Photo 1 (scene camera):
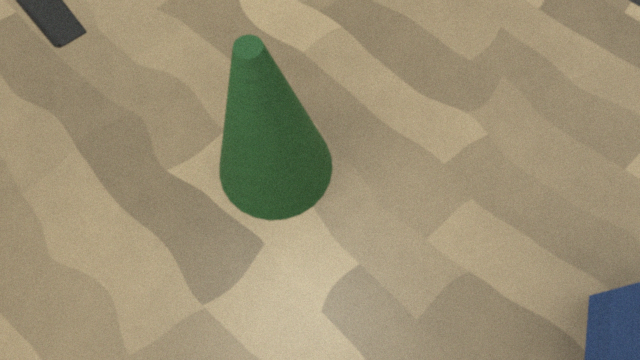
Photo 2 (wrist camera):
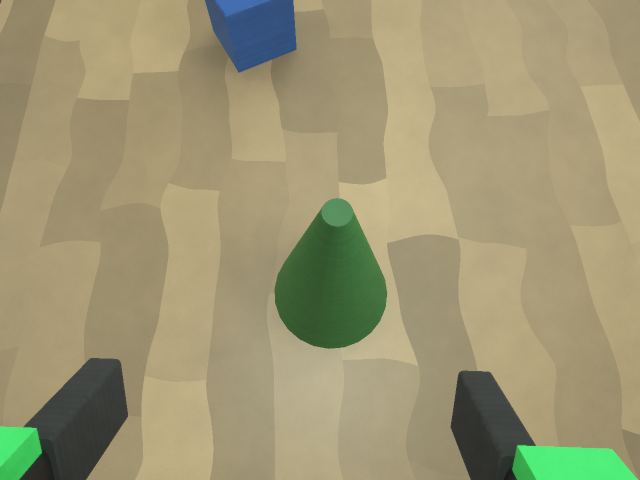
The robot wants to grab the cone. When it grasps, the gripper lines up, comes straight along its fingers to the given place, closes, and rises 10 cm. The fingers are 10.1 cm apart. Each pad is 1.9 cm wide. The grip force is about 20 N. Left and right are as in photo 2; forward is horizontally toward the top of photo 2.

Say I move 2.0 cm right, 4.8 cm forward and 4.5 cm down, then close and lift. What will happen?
It's held firmly, and lifts cleanly.

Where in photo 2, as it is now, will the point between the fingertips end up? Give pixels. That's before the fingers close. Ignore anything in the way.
[342, 285]
